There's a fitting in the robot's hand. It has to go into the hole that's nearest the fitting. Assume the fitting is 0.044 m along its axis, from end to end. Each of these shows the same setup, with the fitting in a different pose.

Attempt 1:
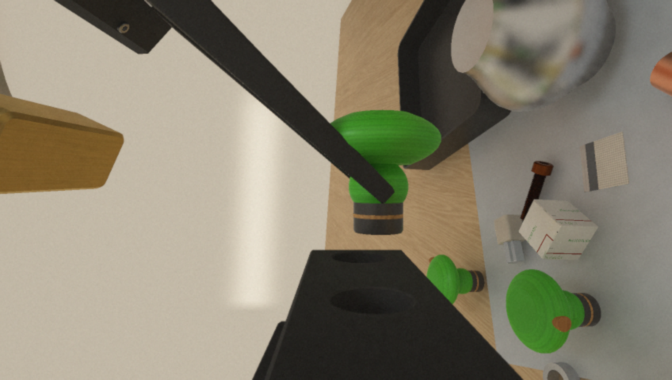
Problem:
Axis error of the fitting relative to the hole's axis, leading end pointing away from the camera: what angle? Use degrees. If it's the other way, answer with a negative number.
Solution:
0

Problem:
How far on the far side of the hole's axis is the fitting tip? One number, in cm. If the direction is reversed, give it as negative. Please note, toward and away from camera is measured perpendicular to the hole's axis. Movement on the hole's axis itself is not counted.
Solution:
-0.65
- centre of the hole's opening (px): (359, 256)
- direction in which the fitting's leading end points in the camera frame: [0.00, 1.00, 0.03]
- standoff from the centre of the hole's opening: 1.11 cm

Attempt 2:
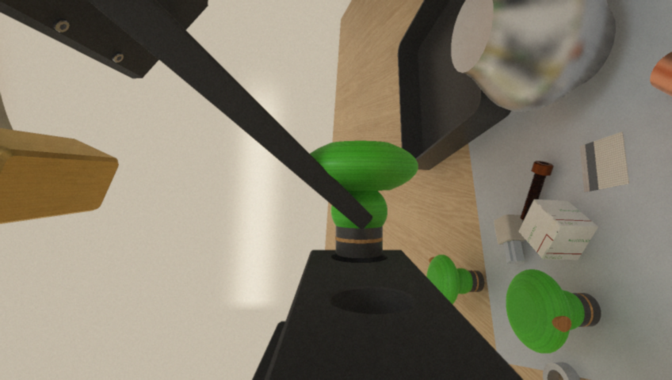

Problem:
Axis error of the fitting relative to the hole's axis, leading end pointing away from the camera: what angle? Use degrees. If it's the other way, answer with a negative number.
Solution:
0

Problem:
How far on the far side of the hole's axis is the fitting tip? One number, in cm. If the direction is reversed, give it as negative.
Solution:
+0.03
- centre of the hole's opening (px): (359, 256)
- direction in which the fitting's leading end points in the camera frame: [0.00, 1.00, 0.03]
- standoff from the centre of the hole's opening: 0.12 cm

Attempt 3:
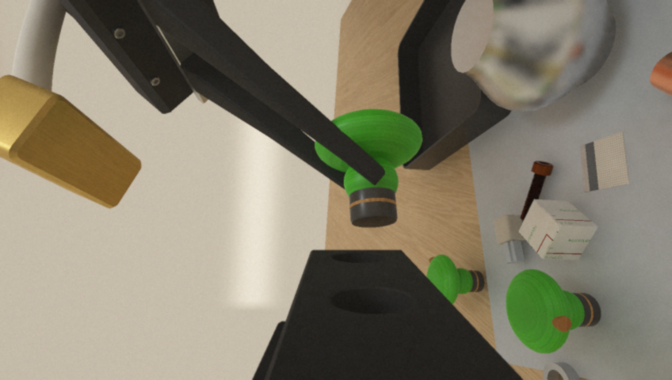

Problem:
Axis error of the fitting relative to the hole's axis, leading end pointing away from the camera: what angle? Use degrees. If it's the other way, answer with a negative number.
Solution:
-21

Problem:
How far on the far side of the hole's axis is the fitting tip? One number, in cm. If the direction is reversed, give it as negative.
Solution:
+0.08
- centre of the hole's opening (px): (359, 256)
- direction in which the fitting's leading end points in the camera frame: [0.04, 0.94, -0.34]
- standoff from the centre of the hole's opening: 1.40 cm

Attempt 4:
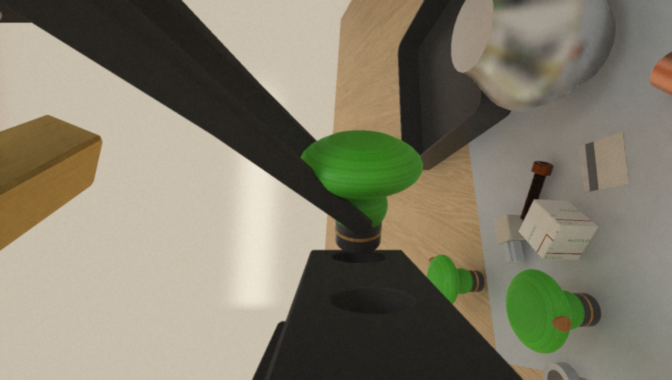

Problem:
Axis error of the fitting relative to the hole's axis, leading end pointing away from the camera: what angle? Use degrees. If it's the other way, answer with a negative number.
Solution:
+23

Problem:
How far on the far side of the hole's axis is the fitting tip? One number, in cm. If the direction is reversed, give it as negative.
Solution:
+0.54
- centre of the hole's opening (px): (359, 256)
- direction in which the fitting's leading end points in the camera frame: [-0.01, 0.91, 0.42]
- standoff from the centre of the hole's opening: 0.53 cm

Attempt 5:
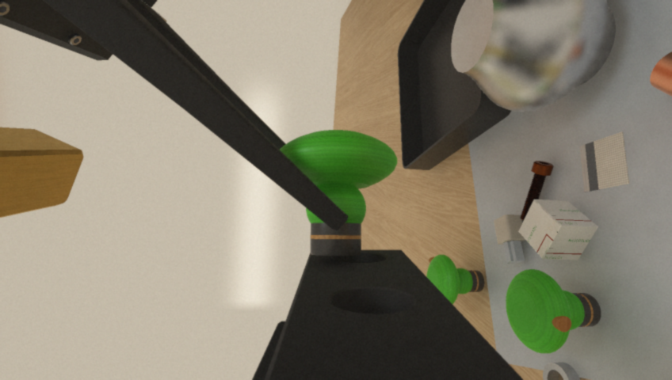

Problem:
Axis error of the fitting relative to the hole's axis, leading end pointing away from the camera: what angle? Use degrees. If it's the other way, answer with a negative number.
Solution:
-9

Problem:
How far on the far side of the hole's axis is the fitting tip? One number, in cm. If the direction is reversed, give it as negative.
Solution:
-1.18
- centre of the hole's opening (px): (359, 256)
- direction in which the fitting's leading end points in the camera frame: [-0.01, 0.99, -0.12]
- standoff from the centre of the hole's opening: 0.32 cm

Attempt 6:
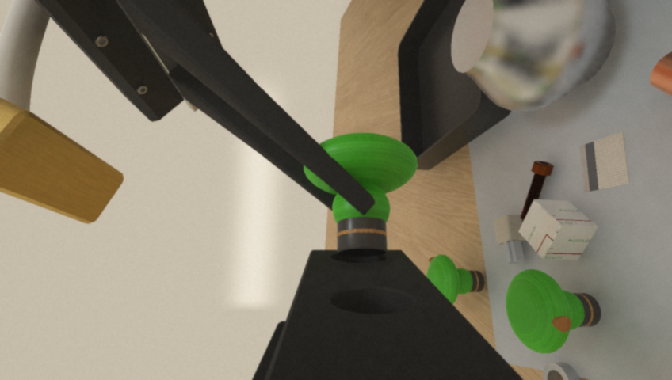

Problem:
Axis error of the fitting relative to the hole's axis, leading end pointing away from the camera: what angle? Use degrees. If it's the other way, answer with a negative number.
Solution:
-21

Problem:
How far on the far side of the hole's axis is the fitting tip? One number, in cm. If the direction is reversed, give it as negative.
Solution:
-0.89
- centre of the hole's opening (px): (359, 256)
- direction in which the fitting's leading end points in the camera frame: [0.00, 0.94, -0.33]
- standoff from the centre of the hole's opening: 0.34 cm

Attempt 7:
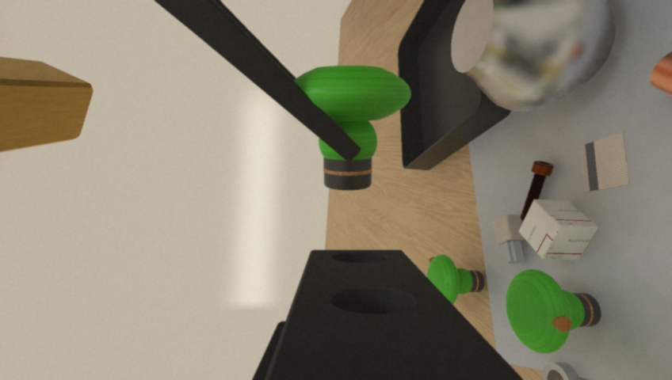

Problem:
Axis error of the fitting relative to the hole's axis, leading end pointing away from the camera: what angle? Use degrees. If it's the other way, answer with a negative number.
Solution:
+12

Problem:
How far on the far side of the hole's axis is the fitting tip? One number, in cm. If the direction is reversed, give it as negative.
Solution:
-0.16
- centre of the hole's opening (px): (359, 256)
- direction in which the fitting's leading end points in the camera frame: [0.00, 0.97, 0.23]
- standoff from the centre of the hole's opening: 2.89 cm

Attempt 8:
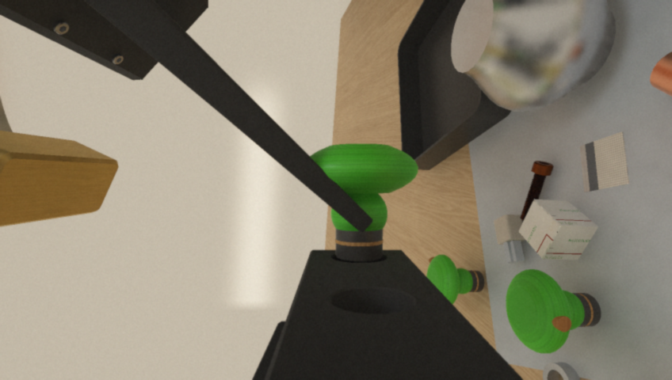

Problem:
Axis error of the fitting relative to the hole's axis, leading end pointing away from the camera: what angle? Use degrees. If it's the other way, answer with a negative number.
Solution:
0

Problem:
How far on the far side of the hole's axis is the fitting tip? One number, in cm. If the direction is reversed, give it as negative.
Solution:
0.00
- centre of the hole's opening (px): (359, 256)
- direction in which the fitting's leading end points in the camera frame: [0.00, 1.00, 0.03]
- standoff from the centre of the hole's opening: 0.01 cm
